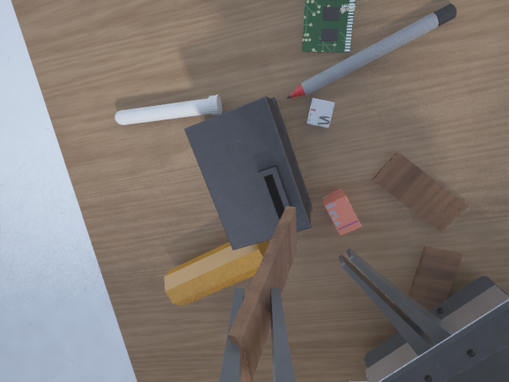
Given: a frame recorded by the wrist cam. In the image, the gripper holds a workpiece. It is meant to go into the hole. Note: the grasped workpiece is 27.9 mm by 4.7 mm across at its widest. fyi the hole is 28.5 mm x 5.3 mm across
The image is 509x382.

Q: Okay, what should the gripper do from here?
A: Swing the workpiece's back end 8 degrees to the right and 22 degrees toward the viewer, pivoting on its tip. Roll it 20 degrees anticlockwise, as seen from its back end. Shift the workpiece 1.28 cm to the left and 0.35 cm toward the viewer. Then push it straight in.
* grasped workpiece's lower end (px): [291, 228]
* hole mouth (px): [275, 197]
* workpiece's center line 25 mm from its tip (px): [277, 264]
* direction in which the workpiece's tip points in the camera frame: [0.34, -0.54, 0.77]
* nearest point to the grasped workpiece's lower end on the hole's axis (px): [268, 216]
